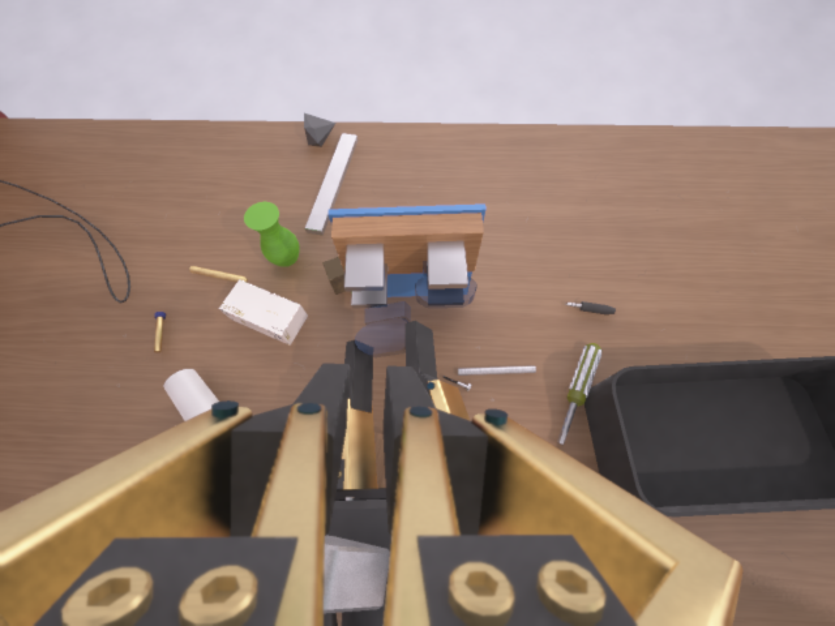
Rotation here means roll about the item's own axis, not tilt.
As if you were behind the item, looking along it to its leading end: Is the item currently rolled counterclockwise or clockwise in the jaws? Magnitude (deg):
clockwise, 11 deg
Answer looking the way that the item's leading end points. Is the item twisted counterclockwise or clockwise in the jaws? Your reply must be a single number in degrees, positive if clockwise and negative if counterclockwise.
11
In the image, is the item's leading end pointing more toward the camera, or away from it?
away
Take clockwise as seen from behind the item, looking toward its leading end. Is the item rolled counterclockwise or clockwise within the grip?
clockwise
